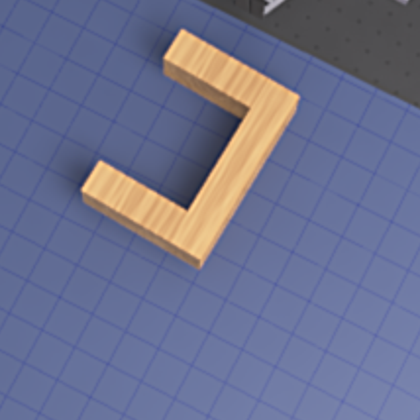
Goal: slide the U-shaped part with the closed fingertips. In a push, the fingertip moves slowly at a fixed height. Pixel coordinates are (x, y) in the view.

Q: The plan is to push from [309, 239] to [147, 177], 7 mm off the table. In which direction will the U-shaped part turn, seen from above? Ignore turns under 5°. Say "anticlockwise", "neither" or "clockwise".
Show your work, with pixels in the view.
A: In the view, it goes mostly left.
The center of mass is at [204, 157].
The push's line passes below the center of mass.
Pushing left, below the center of mass, turns it clockwise.
Answer: clockwise
